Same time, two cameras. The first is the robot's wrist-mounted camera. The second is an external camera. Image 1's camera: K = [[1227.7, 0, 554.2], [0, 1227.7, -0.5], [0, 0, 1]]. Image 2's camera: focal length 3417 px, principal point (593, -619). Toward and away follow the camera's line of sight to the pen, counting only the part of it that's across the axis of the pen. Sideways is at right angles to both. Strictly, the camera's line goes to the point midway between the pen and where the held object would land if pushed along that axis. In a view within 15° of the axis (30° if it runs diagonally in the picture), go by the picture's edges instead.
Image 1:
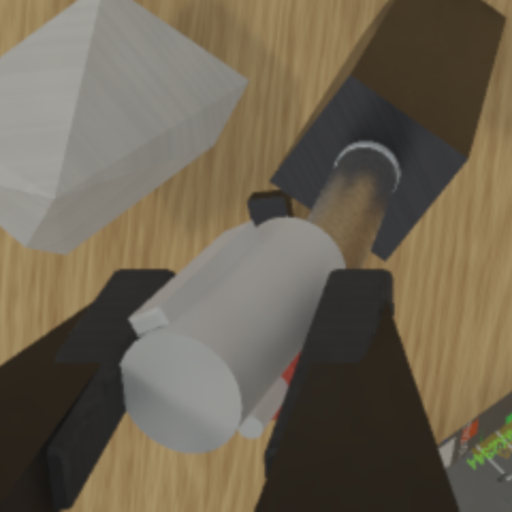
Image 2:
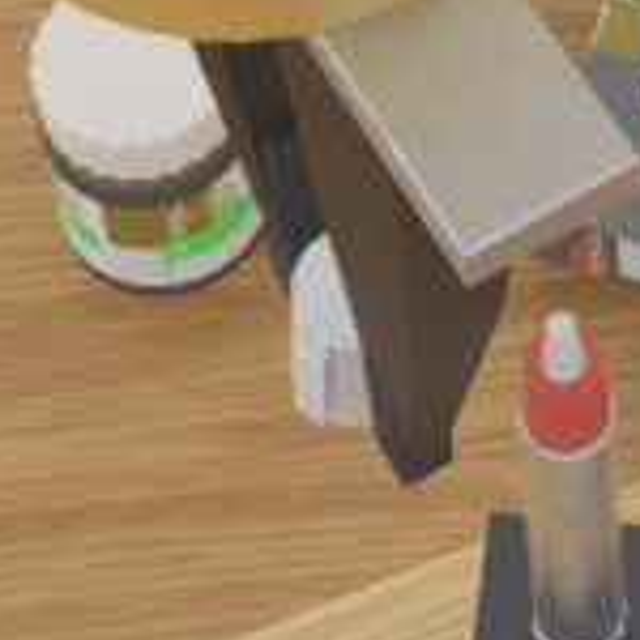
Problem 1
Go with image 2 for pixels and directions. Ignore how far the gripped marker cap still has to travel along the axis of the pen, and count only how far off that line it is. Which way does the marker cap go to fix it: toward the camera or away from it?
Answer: Away from the camera, 3.1 mm.
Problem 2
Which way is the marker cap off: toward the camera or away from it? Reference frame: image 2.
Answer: Toward the camera, 3.1 mm.
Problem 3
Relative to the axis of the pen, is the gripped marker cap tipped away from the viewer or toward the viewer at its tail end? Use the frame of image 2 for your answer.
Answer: Toward
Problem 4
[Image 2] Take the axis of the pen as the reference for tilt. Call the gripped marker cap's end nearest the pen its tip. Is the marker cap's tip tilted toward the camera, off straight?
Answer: No.
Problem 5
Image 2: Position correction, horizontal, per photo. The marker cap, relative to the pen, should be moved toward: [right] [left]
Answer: Right
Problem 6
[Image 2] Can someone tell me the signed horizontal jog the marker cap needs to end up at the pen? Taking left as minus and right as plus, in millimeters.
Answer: +27.3 mm
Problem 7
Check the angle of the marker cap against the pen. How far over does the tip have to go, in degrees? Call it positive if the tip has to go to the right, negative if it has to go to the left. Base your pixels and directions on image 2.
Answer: +4°
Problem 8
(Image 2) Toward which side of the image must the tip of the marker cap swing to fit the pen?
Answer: Right
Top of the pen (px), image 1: (250, 427)
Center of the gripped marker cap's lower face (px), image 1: (295, 267)
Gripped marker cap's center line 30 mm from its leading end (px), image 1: (182, 390)
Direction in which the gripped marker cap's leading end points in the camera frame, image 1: [0.22, -0.25, 0.94]
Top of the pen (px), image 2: (561, 325)
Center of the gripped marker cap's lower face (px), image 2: (352, 368)
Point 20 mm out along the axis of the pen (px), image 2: (556, 248)
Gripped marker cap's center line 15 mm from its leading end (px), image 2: (353, 330)
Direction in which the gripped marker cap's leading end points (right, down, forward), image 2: [-0.06, 0.56, 0.83]
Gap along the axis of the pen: 1.5 mm
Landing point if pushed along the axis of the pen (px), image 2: (353, 373)
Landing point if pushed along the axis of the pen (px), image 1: (297, 262)
